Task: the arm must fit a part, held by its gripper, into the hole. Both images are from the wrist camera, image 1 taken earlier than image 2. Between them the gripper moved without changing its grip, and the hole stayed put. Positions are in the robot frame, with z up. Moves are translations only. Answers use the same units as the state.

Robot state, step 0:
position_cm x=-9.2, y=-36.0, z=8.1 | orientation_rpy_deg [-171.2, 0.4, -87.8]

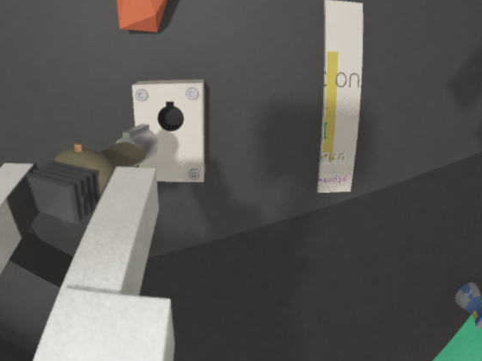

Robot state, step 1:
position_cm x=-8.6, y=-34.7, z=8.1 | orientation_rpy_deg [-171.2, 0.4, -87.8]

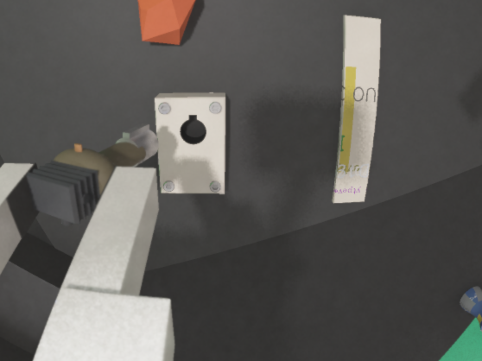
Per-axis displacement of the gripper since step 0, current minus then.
x=0.6, y=1.3, z=0.0
